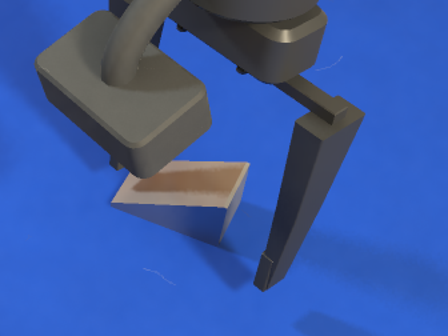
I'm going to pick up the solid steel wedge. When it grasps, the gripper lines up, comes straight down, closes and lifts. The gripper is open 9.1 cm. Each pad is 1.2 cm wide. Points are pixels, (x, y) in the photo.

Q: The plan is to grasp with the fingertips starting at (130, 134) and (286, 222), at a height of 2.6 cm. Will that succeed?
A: No.
